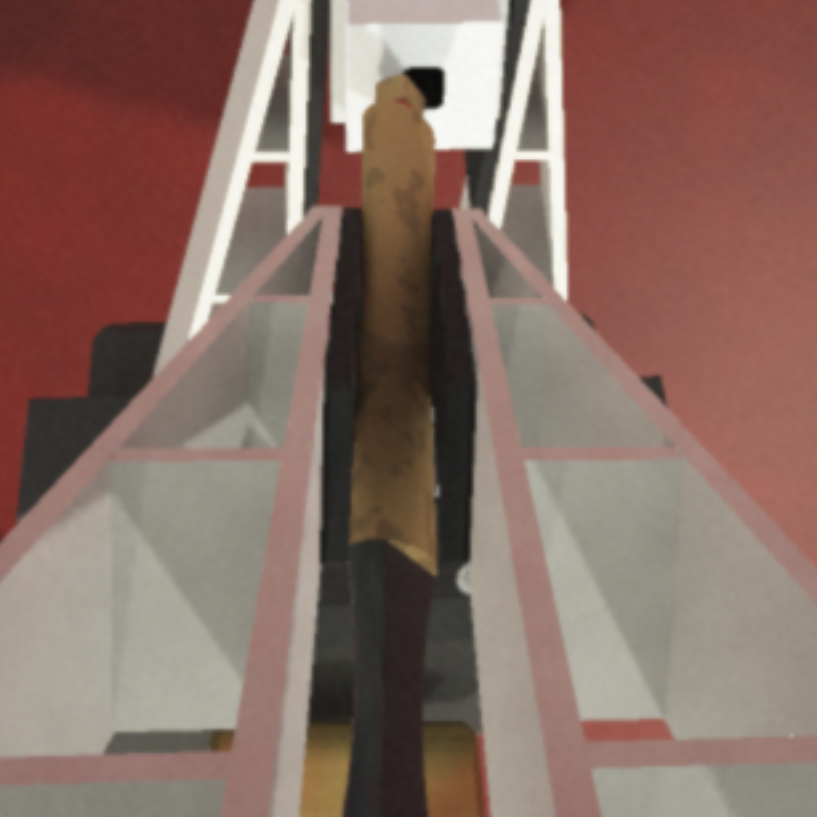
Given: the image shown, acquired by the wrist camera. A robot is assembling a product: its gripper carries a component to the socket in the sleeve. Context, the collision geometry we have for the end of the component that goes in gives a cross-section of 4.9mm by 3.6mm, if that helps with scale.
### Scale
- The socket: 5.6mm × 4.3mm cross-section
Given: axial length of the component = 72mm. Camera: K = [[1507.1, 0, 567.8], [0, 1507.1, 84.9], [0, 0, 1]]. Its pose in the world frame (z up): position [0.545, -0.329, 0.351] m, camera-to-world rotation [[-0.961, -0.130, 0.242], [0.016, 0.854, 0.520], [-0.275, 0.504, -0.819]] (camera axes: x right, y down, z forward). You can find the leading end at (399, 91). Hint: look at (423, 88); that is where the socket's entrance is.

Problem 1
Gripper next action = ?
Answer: Tilt the component's tail end 5° to the right and 10° toward the viewer, pivoting on its leading end. Turn it 30° clockwise, as seen from its tail end. Shift the component 2.4 mm to the right and 0.7 mm away from the viewer. Then guide it straight in.

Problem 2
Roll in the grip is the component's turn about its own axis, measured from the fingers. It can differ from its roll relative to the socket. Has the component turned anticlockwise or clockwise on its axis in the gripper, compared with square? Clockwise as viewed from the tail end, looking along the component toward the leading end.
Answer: Anticlockwise

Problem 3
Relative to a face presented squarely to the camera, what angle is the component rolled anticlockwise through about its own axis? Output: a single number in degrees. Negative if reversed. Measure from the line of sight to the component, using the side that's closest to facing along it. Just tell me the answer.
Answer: 29

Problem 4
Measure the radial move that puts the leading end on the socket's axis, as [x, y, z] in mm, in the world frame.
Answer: [-2.2, 0.6, -1.1]

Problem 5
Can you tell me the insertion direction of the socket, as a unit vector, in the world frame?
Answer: [0.41, -0.15, -0.90]

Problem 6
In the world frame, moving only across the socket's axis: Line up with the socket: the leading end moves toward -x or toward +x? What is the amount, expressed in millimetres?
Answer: -x, 2.2 mm

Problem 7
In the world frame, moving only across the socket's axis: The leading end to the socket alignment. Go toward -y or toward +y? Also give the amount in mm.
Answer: +y, 0.6 mm

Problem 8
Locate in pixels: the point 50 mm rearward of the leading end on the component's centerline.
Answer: (391, 562)

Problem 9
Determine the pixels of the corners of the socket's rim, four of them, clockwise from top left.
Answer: (403, 67), (445, 66), (443, 108), (401, 109)

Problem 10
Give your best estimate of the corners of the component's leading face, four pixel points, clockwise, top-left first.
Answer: (372, 82), (404, 71), (426, 99), (395, 110)

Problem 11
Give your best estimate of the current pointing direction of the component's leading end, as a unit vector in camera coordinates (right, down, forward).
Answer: [-0.06, -0.76, 0.65]

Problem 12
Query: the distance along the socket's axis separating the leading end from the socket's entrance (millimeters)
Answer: 0.8 mm

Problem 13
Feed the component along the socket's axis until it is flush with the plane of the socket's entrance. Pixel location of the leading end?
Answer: (399, 86)

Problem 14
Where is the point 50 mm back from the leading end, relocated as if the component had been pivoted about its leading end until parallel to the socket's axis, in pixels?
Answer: (439, 504)

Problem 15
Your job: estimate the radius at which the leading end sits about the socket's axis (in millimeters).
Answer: 2.5 mm
